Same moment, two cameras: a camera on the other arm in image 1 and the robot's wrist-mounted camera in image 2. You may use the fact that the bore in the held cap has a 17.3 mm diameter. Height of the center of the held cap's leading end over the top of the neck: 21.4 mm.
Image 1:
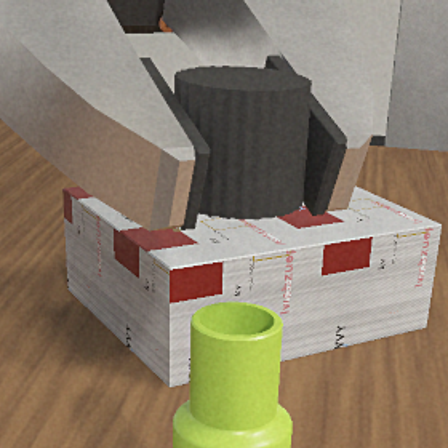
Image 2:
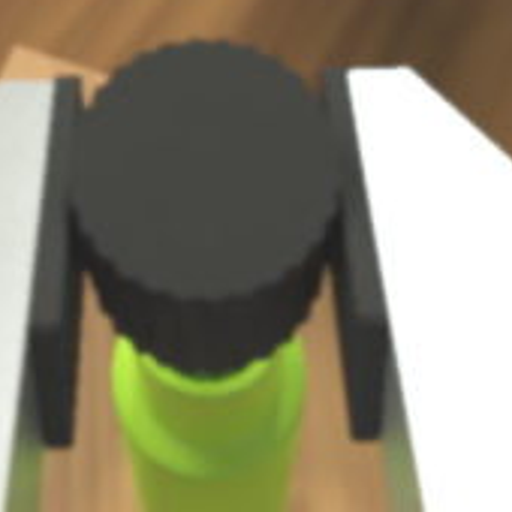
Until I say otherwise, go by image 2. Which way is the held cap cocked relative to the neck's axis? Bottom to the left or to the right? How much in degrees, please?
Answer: 0 degrees

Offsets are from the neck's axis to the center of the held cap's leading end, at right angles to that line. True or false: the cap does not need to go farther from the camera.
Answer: False

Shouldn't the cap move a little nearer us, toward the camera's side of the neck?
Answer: No
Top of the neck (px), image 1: (237, 319)
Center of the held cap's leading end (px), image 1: (238, 199)
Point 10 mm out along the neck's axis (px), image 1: (239, 266)
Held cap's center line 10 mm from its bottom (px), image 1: (240, 138)
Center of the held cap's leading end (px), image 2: (206, 250)
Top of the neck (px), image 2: (207, 314)
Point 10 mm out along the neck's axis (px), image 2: (206, 280)
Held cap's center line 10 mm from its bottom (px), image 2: (205, 206)
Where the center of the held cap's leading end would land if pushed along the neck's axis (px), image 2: (208, 325)
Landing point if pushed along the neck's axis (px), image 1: (233, 316)

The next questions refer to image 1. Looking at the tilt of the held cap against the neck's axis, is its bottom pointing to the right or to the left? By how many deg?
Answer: 0 degrees
